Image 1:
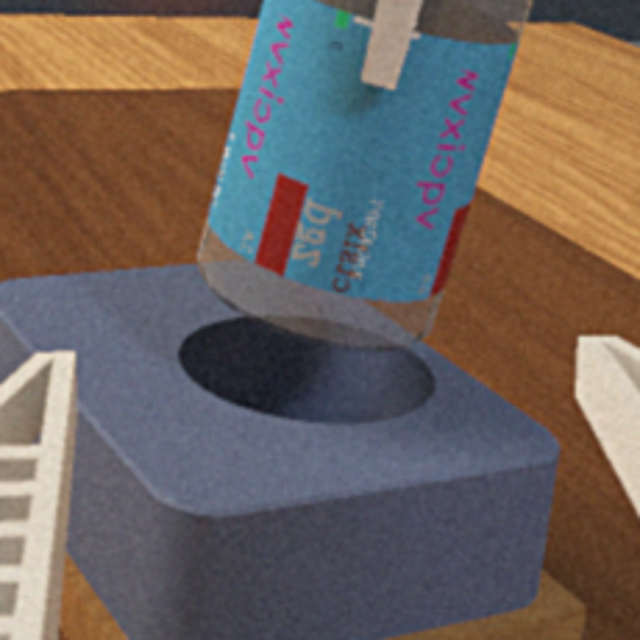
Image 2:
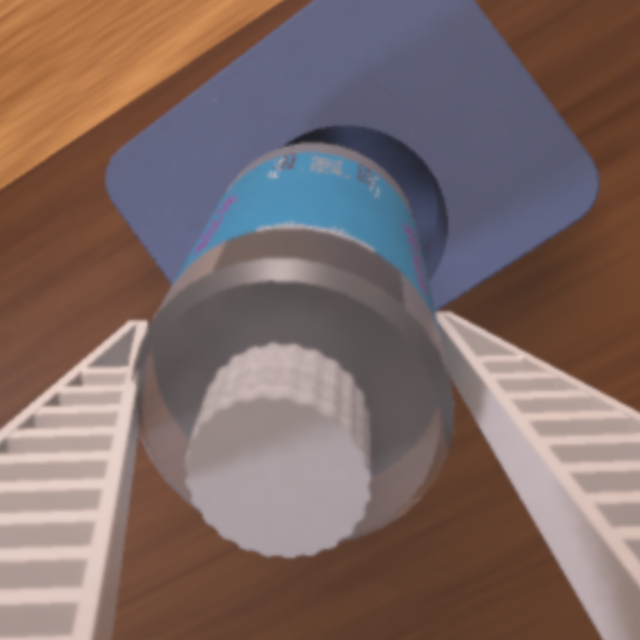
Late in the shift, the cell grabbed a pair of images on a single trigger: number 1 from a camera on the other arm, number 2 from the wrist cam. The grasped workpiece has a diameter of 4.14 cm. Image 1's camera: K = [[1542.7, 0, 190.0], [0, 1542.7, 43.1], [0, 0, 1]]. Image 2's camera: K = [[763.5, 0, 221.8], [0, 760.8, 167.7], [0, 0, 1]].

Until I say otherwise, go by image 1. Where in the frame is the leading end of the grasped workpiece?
(312, 299)

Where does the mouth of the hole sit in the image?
(306, 365)

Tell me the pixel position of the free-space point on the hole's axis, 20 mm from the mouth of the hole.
(318, 257)

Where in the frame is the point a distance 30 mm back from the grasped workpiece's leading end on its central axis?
(358, 135)

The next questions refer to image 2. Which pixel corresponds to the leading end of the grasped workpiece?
(314, 237)

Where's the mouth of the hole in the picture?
(344, 225)

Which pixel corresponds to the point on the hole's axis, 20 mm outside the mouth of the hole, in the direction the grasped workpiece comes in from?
(342, 242)

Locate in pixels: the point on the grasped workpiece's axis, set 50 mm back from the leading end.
(295, 354)

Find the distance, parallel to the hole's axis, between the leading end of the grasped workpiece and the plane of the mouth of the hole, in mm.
14.6 mm

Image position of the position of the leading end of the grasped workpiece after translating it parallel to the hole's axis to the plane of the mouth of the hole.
(317, 224)

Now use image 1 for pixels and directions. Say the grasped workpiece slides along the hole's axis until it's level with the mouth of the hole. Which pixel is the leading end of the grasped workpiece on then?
(303, 378)

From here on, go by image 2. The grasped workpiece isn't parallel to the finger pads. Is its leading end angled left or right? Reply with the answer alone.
Right

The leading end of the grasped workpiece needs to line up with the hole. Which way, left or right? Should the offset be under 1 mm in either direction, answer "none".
Right

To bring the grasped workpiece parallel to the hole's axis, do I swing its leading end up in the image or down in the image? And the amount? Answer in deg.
Down, 9 deg
